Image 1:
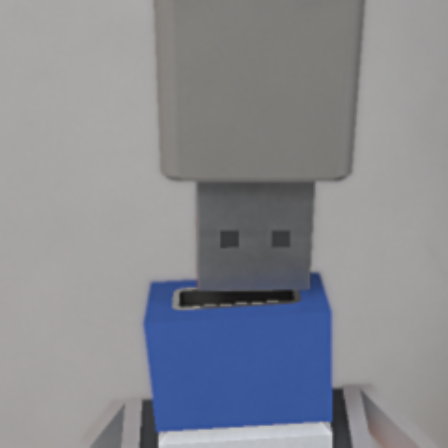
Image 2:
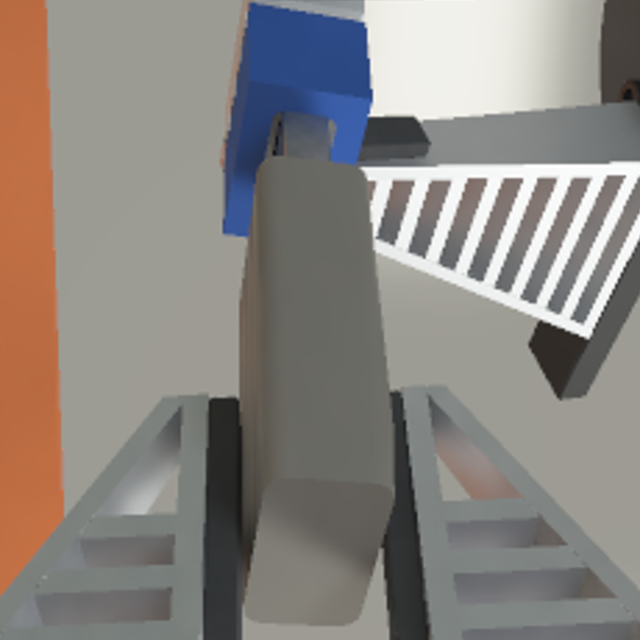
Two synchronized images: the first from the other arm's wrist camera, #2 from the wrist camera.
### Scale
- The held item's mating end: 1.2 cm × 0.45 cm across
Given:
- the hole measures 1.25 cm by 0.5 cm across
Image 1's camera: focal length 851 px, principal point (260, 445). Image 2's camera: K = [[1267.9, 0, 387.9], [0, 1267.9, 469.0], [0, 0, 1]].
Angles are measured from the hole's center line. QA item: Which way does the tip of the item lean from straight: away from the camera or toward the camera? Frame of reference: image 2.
The tip leans 4° away from the camera.
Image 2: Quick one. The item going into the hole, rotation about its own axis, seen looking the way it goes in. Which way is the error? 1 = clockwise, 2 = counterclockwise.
2
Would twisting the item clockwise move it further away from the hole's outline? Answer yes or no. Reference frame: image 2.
No
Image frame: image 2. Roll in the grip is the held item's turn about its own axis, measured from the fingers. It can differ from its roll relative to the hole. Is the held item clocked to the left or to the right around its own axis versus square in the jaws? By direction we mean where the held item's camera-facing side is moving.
Right
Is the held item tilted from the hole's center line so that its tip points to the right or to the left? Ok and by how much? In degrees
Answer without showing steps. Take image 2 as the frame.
0 degrees
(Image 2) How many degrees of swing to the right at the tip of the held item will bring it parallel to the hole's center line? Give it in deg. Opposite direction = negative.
0
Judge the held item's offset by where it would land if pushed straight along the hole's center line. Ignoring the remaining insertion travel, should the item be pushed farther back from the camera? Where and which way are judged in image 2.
Yes.
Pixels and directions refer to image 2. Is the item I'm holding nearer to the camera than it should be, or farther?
It's nearer than it should be.
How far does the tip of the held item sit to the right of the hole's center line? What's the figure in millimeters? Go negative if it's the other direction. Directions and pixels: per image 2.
0.3
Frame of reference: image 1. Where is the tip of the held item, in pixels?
(252, 284)
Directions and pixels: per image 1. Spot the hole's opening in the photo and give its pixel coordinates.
(236, 296)
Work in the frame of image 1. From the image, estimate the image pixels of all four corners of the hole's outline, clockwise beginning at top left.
(179, 290), (291, 284), (295, 301), (178, 308)
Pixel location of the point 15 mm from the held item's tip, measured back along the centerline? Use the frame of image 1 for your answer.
(255, 139)
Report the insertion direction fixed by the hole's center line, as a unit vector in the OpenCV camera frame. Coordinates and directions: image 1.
[0.04, 0.85, 0.53]
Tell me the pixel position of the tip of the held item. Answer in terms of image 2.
(297, 164)
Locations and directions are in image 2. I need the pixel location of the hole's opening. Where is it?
(294, 170)
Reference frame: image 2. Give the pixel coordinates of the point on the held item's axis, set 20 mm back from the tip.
(303, 296)
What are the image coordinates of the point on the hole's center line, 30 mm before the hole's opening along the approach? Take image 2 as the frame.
(300, 393)
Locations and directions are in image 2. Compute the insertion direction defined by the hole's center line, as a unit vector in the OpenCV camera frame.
[-0.06, -0.79, 0.61]
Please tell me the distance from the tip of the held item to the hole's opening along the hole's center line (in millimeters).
1.2 mm
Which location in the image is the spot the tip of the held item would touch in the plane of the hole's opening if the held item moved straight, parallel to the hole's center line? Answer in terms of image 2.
(297, 156)
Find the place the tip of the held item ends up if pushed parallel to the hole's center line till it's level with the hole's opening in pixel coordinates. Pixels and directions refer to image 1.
(253, 294)
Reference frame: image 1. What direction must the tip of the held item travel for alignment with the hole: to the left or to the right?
Left
